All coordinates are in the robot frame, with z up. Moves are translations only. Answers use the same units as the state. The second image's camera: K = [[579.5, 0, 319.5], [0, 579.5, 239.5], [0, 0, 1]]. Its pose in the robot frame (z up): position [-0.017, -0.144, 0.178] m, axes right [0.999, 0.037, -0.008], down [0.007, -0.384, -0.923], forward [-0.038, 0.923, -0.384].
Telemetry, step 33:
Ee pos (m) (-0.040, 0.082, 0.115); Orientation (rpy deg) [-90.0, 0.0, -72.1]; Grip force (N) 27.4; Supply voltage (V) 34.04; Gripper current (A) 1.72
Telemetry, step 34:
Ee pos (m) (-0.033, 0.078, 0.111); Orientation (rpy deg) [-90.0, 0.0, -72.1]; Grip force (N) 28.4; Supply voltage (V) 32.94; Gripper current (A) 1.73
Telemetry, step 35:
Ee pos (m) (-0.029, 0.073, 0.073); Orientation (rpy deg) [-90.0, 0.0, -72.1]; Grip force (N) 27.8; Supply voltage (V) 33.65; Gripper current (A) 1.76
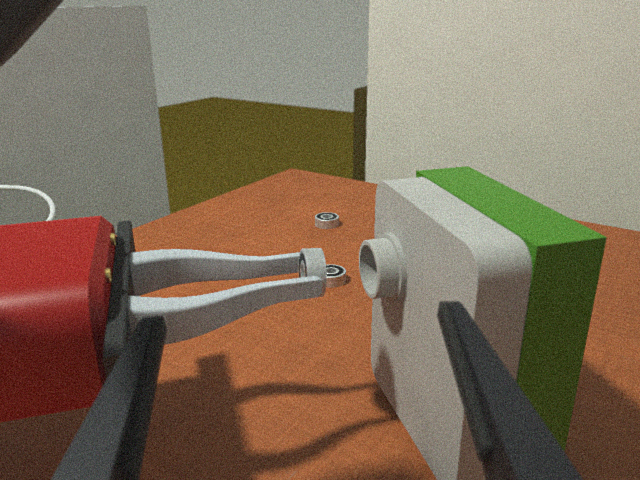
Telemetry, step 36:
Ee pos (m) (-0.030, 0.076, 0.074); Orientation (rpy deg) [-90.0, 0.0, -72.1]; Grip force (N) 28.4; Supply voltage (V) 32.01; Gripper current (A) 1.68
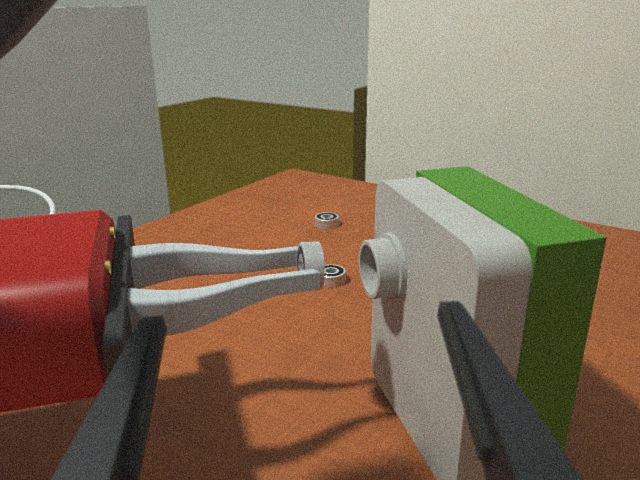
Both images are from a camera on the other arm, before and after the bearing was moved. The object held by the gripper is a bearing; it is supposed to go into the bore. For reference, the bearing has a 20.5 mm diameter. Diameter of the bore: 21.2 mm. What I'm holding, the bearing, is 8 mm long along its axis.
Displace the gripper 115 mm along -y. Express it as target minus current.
(0.000, -0.115, 0.000)
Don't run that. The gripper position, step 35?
(-0.029, 0.073, 0.073)
